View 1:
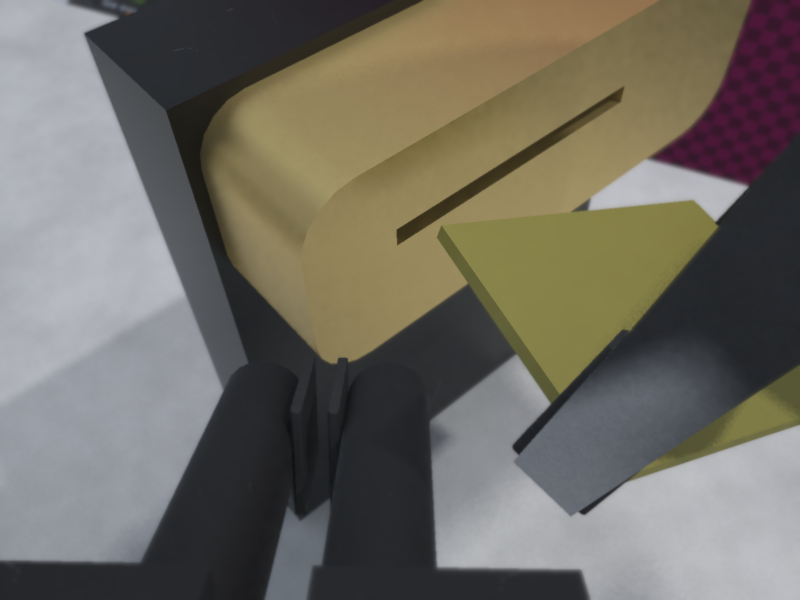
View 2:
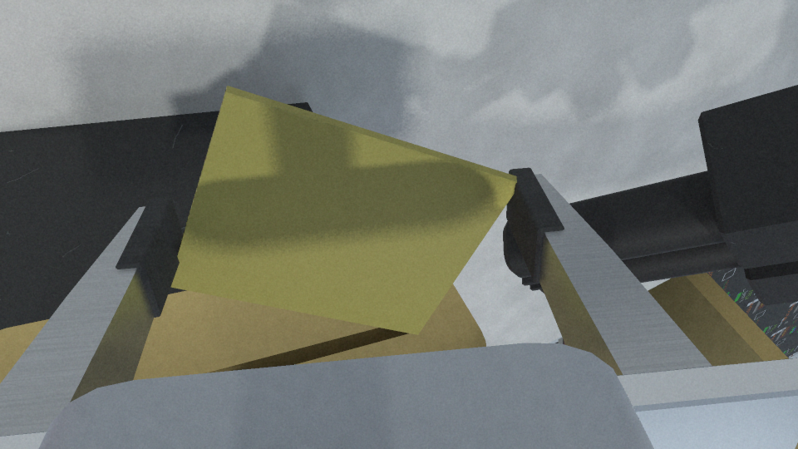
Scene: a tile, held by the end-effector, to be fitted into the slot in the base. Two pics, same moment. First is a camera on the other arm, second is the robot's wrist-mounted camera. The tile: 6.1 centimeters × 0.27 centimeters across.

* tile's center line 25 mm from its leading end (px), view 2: [338, 233]
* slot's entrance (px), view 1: [518, 160]
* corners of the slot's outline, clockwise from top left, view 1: [396, 229], [624, 85], [620, 102], [397, 245]
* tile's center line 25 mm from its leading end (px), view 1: [658, 310]
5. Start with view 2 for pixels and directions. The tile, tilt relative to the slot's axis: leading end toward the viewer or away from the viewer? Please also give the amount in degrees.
toward, 6 degrees
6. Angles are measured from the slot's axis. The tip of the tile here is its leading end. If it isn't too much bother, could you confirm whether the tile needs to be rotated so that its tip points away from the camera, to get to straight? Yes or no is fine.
Yes
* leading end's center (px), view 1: [576, 216]
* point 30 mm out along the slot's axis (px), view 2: [303, 280]
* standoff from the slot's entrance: 16.5 mm
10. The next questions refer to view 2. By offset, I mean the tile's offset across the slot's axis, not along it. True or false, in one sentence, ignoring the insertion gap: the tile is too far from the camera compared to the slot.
True, it is too far from the camera.
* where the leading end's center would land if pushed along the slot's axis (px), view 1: [513, 171]
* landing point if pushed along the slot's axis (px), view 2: [297, 348]
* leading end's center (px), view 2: [302, 308]
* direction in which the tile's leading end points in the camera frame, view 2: [-0.41, 0.72, 0.56]
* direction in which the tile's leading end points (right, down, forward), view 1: [-0.42, -0.70, 0.58]
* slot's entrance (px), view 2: [296, 356]
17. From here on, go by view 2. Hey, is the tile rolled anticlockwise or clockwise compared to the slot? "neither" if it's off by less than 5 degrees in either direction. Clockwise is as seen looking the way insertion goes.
clockwise
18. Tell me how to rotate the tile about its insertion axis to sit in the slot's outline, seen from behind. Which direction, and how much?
Counterclockwise, 18 degrees
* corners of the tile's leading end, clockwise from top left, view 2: [170, 278], [416, 327], [417, 335], [168, 287]
